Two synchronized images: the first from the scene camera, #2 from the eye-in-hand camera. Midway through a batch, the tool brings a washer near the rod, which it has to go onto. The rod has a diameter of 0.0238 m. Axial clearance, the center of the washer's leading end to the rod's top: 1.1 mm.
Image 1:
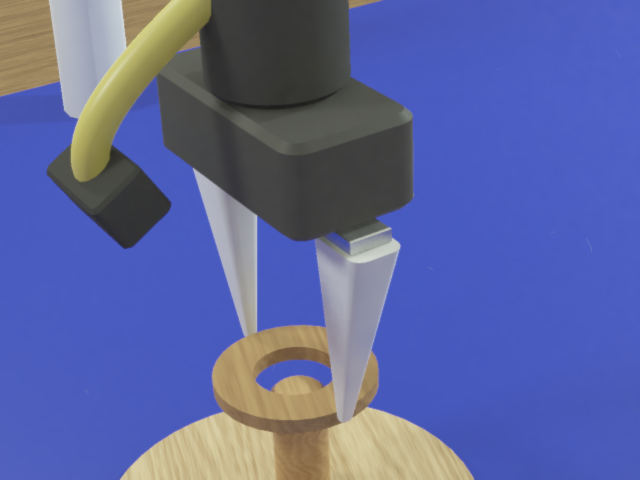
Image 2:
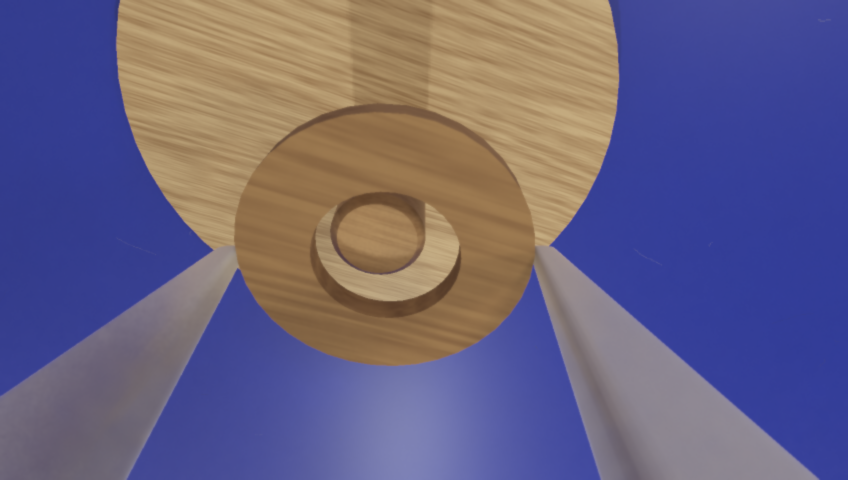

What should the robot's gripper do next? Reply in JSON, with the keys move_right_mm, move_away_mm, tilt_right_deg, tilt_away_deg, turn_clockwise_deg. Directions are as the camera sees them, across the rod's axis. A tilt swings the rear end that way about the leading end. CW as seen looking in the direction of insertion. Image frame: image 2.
{"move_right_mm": -2.7, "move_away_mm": -0.2, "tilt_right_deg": 0, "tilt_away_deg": 0, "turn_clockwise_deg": 0}
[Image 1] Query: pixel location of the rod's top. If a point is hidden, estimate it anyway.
(298, 389)
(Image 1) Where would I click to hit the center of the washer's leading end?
(296, 383)
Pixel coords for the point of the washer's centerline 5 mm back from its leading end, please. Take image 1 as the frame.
(295, 373)
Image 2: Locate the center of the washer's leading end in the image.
(387, 244)
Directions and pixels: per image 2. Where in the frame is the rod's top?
(377, 240)
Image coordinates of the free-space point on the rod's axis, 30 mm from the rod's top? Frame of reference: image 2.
(364, 322)
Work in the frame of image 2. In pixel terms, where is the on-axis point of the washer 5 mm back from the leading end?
(386, 256)
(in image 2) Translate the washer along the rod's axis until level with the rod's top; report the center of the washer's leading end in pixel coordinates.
(388, 242)
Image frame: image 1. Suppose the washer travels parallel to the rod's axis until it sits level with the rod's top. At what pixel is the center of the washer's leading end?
(296, 385)
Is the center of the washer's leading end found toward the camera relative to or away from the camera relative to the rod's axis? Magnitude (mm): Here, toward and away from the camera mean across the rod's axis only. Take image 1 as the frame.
away, 2.6 mm
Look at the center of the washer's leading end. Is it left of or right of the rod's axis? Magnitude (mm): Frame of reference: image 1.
left, 0.7 mm
